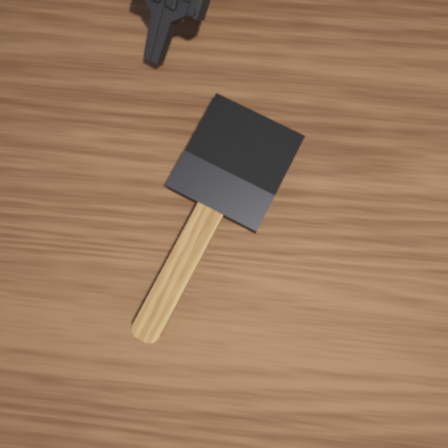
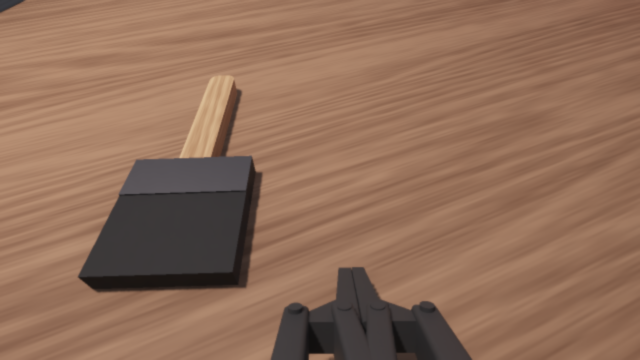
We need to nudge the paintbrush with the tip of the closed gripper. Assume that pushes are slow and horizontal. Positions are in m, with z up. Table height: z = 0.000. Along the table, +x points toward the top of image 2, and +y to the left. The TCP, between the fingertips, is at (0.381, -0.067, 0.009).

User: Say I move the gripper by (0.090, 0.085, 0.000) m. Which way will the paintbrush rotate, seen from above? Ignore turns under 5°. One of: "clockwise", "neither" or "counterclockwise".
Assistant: counterclockwise
